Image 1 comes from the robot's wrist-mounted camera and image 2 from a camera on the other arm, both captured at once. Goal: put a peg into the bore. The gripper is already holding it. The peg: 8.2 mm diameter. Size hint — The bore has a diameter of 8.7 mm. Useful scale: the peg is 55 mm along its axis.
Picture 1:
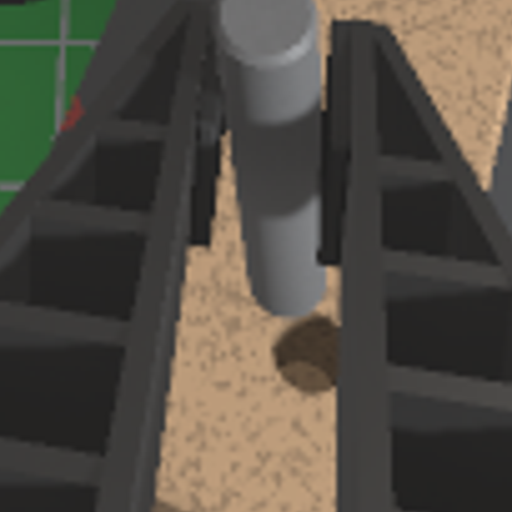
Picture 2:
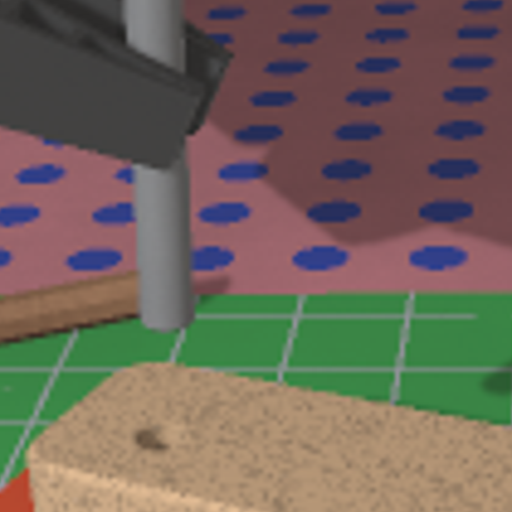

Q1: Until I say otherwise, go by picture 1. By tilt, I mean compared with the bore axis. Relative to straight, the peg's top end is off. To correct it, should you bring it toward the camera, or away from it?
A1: toward

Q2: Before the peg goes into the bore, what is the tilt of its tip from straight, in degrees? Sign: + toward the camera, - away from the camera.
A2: +2°

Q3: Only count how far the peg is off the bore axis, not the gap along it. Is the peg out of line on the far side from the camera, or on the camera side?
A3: On the far side from the camera, 1.3 mm.

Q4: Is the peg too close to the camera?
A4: No.

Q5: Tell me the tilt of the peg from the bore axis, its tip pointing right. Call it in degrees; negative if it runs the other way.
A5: 4

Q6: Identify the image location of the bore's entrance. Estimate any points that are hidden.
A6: (310, 351)

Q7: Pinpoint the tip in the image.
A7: (286, 279)

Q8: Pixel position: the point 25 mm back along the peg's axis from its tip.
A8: (278, 178)

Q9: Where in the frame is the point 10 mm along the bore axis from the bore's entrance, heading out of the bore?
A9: (315, 324)

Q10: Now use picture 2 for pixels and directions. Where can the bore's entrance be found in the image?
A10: (162, 437)

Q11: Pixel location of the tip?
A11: (167, 323)

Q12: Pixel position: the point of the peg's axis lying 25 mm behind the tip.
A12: (160, 168)

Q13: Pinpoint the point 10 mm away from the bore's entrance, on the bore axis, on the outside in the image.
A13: (156, 380)

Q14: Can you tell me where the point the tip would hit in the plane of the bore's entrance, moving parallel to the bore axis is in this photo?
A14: (178, 426)

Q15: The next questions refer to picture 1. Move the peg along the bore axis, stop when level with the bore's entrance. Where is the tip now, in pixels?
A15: (280, 331)

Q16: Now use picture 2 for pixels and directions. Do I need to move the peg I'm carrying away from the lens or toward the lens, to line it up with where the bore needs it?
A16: I need to move it toward the lens.
